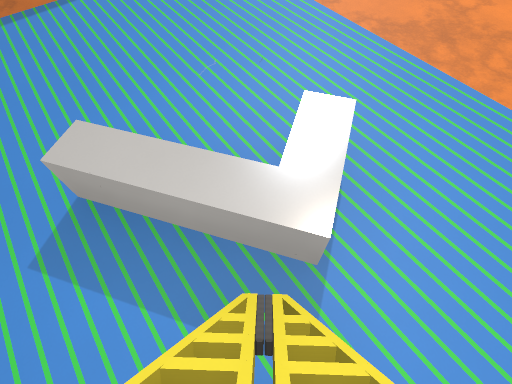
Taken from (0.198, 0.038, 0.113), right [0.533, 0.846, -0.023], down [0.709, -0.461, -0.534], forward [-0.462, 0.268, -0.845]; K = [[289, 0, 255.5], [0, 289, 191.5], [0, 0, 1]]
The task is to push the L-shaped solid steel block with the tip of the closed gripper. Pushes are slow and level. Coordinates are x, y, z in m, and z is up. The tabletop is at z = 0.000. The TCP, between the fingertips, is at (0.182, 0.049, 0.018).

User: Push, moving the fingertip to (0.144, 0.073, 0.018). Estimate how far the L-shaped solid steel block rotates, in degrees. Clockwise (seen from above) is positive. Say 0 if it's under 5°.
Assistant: -17

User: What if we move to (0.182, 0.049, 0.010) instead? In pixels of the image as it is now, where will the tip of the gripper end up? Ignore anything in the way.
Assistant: (264, 306)

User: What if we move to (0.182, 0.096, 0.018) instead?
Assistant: (373, 228)

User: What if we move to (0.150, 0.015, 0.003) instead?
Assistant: (141, 284)

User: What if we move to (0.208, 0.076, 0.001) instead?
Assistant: (370, 334)

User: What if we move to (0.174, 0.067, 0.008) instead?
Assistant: (291, 259)
